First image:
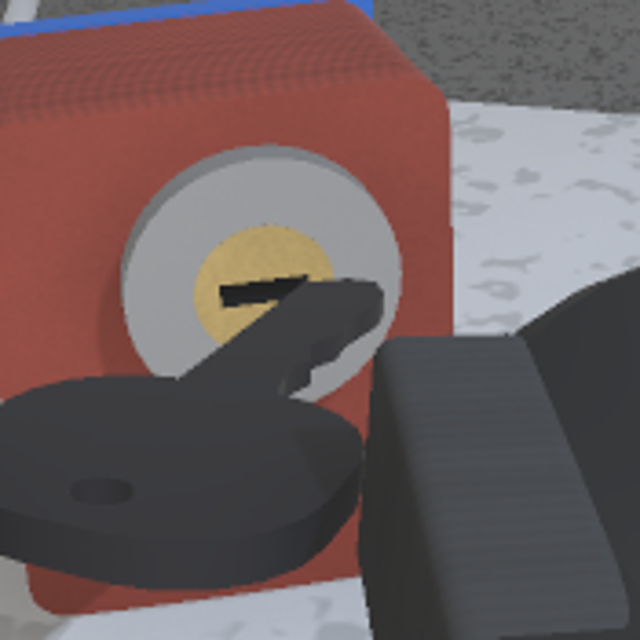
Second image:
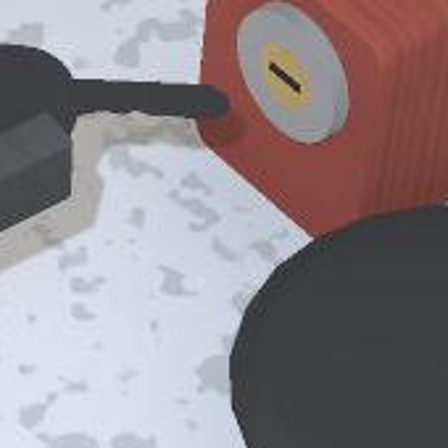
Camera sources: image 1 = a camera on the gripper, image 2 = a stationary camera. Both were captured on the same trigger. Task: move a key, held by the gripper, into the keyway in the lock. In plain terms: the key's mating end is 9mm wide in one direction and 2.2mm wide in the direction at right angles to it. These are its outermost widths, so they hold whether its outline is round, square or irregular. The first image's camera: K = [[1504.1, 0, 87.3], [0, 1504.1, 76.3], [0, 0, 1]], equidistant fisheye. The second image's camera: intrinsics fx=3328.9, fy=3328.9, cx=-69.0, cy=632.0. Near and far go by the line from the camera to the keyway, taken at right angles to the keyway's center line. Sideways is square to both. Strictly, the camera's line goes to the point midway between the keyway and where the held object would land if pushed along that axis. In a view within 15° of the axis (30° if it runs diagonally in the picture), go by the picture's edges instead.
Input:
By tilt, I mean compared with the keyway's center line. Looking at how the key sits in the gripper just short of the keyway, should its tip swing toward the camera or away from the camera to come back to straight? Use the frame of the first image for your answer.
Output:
Its tip should swing 22° toward the camera.
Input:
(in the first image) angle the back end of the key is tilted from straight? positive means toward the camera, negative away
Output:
+22°
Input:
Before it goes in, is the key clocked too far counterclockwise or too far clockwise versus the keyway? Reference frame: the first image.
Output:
clockwise
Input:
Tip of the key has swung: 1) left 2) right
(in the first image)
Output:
2
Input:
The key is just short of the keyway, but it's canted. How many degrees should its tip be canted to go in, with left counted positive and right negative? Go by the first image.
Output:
+24°
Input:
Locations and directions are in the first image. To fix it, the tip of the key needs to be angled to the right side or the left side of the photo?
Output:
It needs to be angled to the left side.
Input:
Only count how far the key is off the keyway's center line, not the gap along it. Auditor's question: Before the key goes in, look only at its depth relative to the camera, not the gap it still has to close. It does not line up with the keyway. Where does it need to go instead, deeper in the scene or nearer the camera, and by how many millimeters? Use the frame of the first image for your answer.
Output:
Deeper in the scene, 6.4 mm
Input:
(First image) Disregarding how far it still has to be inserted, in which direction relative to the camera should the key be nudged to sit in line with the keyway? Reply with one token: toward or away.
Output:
away
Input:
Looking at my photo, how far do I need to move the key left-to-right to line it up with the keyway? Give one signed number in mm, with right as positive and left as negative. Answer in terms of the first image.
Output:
-8.4 mm
